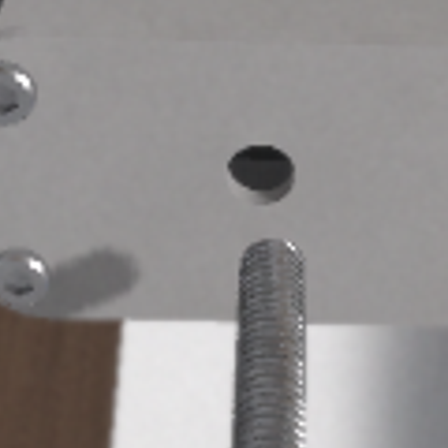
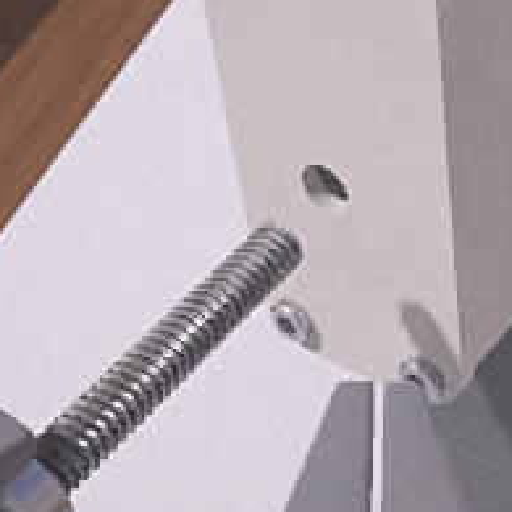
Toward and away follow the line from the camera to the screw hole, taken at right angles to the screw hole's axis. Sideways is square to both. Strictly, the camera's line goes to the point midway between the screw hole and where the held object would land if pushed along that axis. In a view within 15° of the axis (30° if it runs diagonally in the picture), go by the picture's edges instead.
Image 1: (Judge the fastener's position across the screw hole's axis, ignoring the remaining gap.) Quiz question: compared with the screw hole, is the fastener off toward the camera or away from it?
Away from it
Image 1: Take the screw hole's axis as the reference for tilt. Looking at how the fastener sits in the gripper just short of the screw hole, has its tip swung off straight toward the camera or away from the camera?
Its tip has swung 3° toward the camera.
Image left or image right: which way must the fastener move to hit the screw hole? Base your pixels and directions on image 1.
Image left
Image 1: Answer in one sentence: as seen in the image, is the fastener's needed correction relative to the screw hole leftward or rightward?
Its needed correction is leftward.
